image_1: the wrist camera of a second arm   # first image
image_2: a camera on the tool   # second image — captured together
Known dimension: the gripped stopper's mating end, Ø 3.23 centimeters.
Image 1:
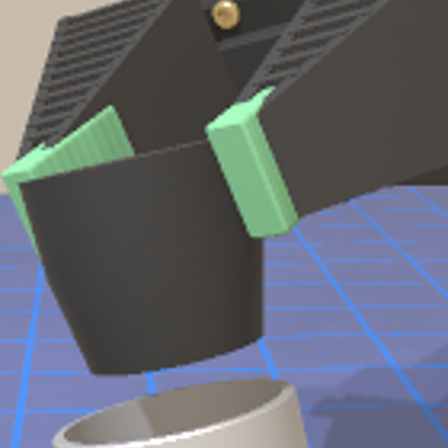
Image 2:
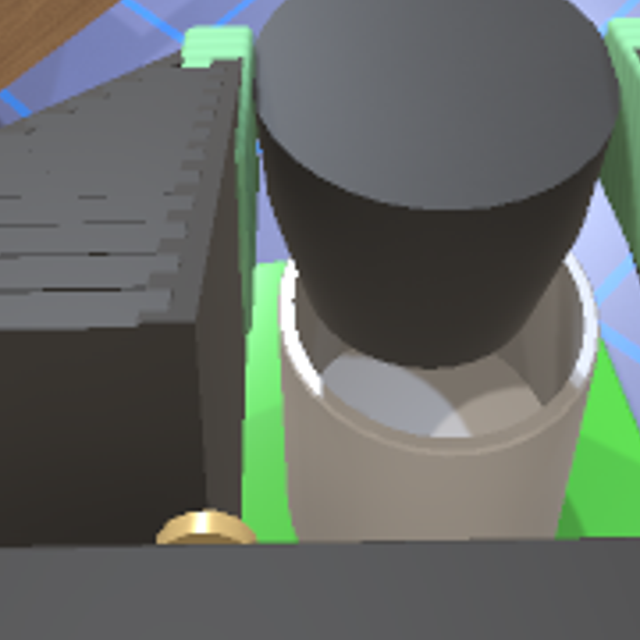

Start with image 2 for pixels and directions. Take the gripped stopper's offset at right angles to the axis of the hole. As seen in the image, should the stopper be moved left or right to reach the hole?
Right
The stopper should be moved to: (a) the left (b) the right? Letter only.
b
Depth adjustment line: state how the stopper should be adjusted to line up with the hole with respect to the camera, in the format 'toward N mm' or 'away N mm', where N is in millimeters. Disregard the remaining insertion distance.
away 1 mm
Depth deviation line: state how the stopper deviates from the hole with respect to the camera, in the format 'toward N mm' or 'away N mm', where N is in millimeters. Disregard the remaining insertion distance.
toward 1 mm
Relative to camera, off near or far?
Near
